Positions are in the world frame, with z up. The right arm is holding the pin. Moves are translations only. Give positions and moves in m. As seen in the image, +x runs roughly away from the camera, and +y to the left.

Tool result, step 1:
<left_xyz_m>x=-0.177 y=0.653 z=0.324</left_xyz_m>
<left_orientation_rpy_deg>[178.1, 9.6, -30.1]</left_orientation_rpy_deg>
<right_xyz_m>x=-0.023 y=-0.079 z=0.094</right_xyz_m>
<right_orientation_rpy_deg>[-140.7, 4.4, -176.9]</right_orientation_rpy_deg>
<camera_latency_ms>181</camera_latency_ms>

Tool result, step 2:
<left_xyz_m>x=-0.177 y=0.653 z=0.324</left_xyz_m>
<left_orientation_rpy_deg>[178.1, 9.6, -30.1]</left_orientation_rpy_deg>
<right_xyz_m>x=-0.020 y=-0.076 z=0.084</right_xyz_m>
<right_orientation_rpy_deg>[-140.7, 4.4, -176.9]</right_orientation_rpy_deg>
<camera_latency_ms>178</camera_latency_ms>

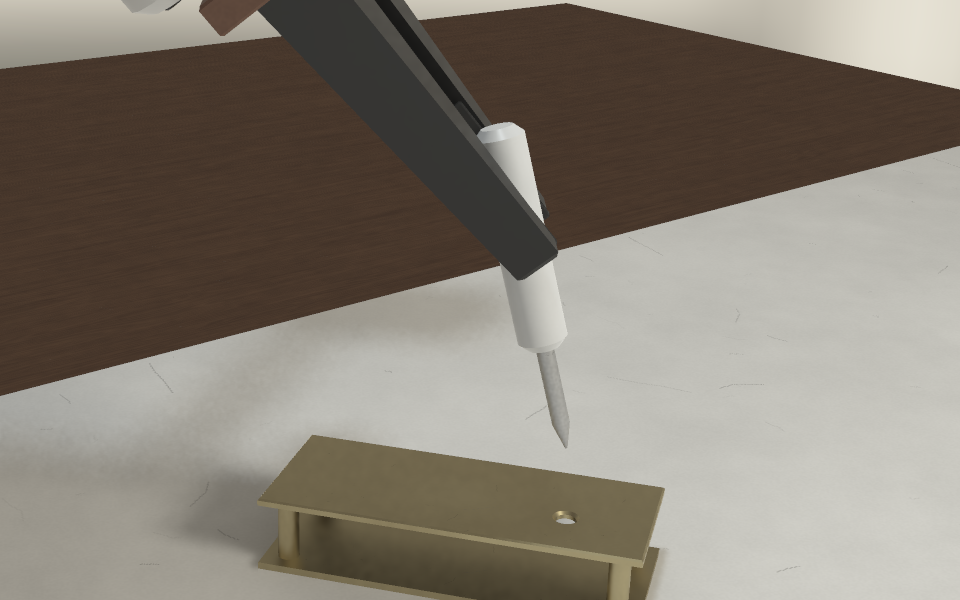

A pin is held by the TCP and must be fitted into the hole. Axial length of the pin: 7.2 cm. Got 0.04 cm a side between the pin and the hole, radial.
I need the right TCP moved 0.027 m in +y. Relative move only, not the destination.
x=0.000 y=0.027 z=0.000
